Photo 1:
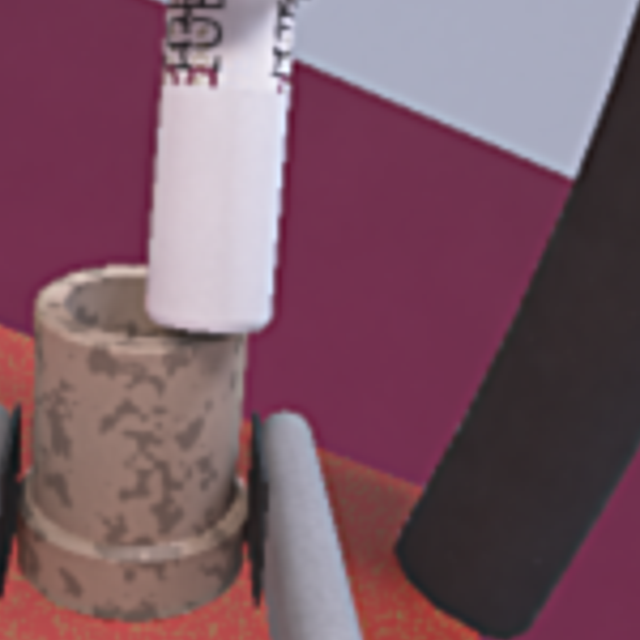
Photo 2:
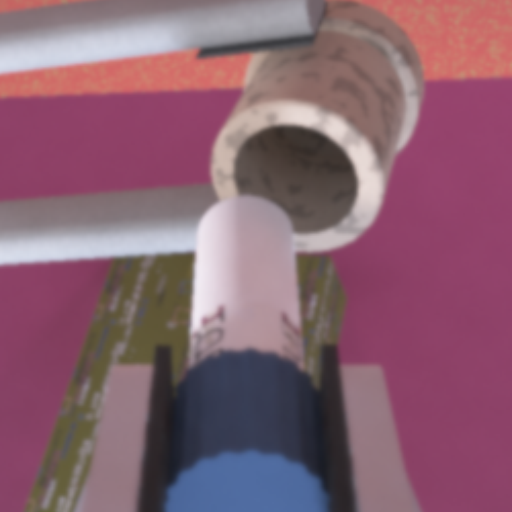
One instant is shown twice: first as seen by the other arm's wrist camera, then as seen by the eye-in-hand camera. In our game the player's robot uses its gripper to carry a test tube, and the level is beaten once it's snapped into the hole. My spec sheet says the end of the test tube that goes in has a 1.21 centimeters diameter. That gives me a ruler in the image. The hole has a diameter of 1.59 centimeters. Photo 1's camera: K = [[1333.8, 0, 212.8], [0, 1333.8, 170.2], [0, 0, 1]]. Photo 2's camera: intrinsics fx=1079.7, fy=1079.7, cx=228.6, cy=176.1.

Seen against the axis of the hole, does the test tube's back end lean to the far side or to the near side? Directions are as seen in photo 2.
Near side

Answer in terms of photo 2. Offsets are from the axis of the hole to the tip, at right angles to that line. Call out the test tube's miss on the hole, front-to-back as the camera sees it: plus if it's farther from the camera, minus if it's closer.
+9 mm
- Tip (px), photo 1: [206, 322]
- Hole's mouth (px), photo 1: [142, 304]
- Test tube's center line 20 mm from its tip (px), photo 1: [223, 115]
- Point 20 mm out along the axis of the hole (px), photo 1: [151, 114]
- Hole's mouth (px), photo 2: [295, 180]
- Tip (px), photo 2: [245, 232]
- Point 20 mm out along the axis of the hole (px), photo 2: [254, 275]
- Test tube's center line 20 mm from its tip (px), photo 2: [246, 331]
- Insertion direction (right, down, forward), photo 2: [0.27, -0.51, 0.82]
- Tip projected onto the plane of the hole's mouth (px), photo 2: [248, 225]
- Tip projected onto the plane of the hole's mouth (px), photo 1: [205, 337]
